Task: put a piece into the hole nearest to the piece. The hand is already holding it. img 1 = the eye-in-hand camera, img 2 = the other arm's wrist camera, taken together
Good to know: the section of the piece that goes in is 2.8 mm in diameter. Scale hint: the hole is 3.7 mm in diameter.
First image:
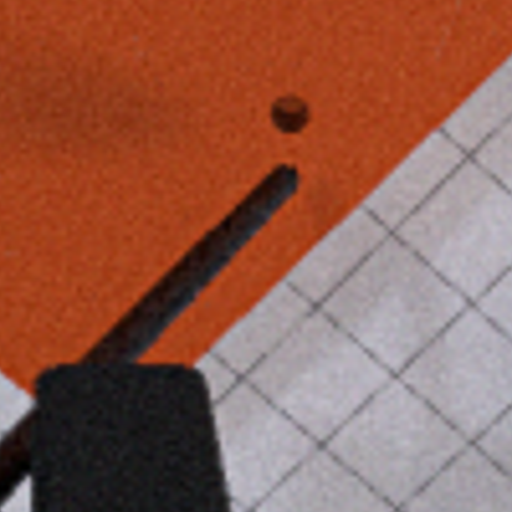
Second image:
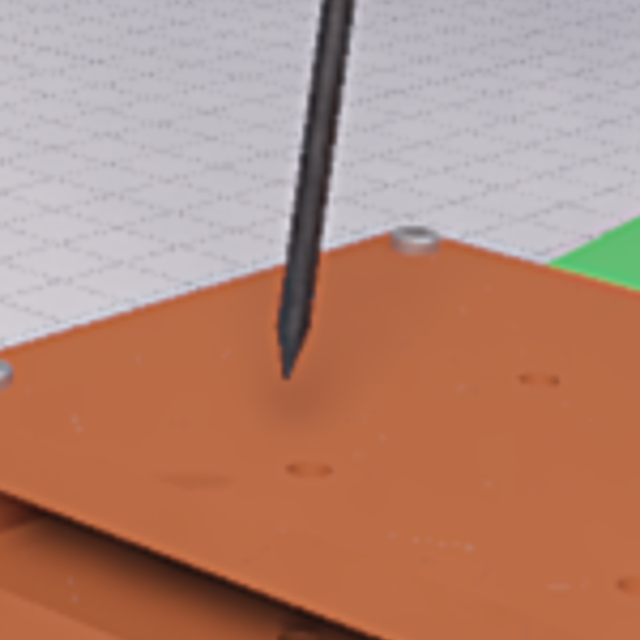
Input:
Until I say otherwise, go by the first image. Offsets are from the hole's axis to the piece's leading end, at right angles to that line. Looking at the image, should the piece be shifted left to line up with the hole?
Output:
Yes
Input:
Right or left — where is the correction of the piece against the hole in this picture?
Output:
Left
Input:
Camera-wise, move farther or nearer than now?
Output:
Nearer
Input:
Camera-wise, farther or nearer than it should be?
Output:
Farther
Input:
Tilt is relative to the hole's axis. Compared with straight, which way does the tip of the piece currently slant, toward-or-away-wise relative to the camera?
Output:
Away from the camera
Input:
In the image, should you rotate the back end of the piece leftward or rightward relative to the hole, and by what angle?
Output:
Rightward, 13°
